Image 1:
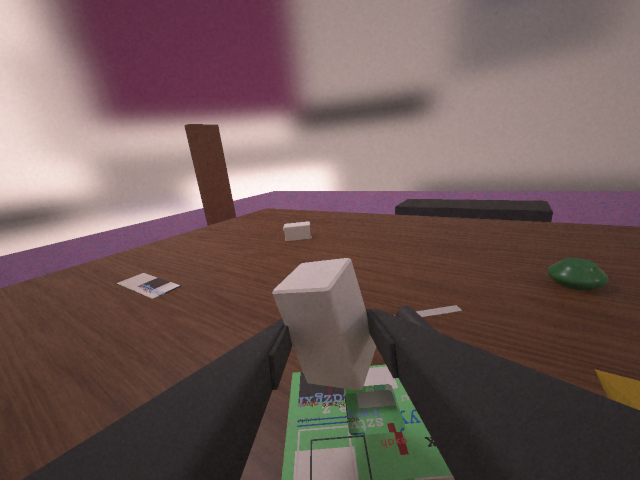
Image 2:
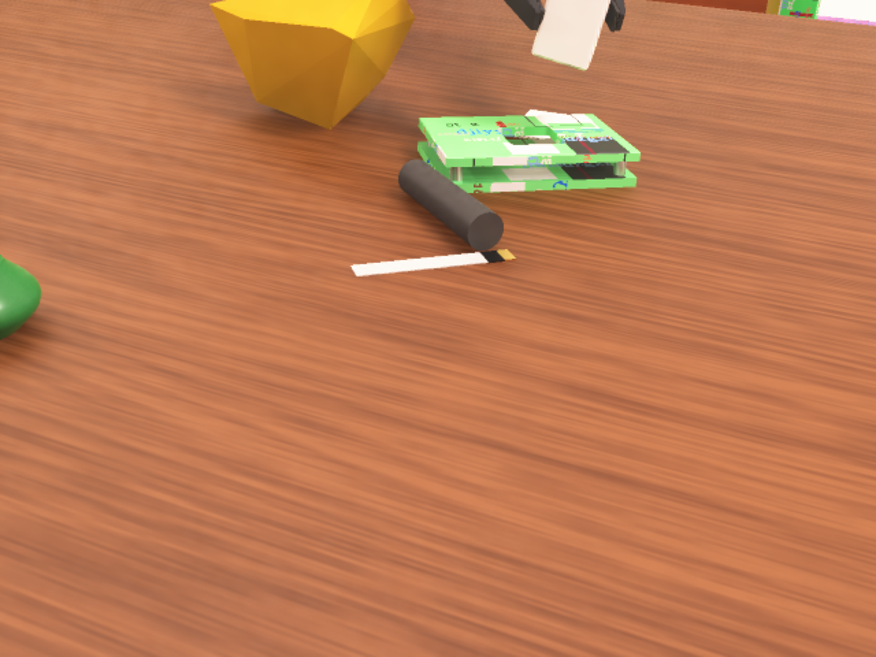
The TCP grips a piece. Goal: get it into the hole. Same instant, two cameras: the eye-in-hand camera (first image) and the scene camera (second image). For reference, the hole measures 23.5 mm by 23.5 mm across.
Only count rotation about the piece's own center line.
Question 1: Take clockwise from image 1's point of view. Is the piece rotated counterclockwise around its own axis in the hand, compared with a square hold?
No
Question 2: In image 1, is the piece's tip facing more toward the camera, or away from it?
Away
